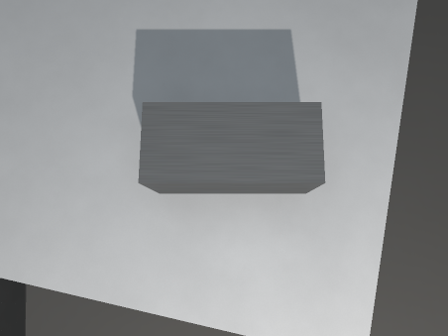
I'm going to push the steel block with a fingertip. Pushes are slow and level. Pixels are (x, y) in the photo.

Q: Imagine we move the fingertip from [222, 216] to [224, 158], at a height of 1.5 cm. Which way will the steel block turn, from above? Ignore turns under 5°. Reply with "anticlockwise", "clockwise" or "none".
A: clockwise
